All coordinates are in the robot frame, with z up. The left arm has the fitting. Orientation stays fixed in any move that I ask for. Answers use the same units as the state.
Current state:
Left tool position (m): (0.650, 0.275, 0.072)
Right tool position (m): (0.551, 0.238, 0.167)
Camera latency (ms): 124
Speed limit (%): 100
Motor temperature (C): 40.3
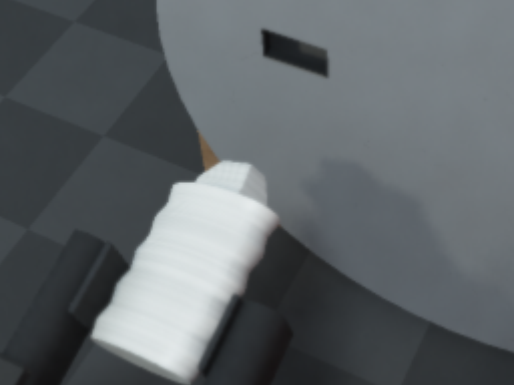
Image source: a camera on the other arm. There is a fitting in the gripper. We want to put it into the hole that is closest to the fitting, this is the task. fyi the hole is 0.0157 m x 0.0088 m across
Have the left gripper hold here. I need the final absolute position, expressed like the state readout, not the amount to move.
(0.650, 0.275, 0.072)
